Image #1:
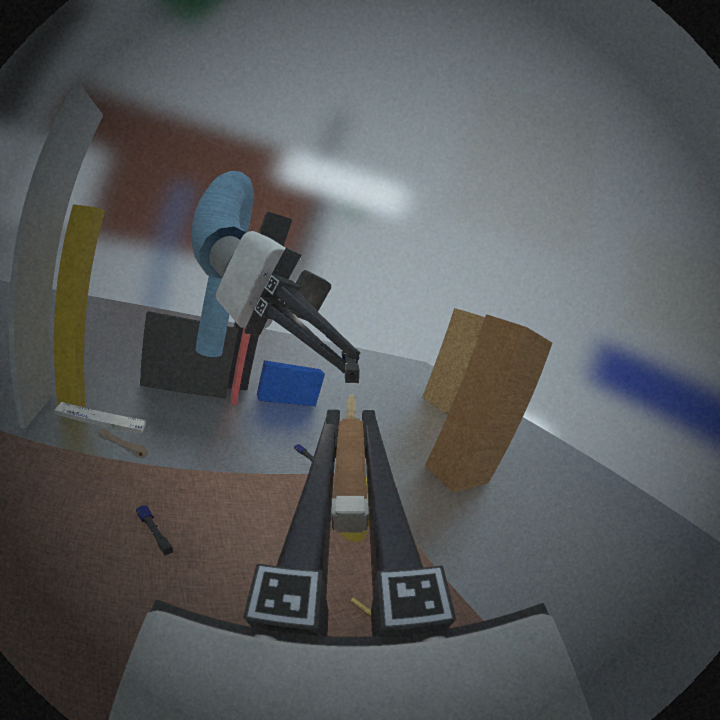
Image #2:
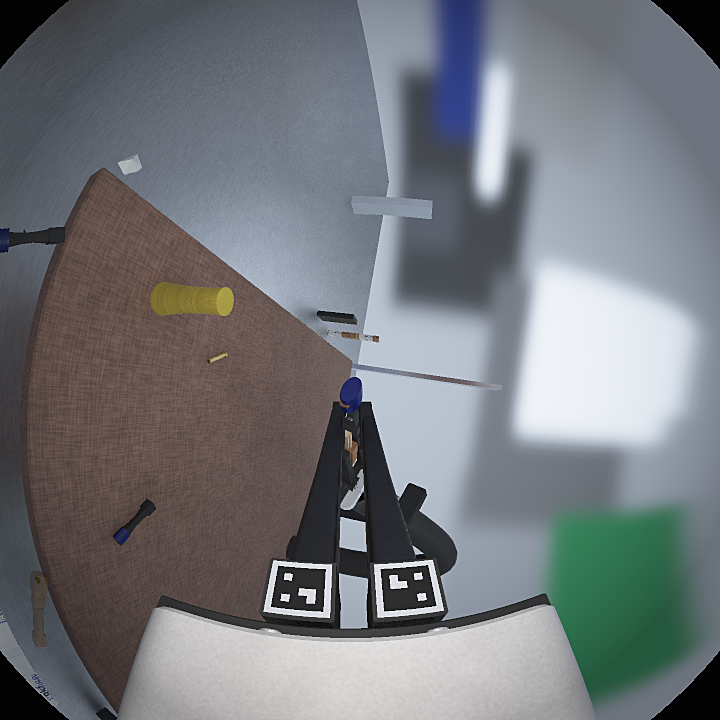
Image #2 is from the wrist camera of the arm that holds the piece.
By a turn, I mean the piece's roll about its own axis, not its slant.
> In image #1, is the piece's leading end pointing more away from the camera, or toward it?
Toward
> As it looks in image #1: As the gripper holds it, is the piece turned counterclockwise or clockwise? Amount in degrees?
27° counterclockwise
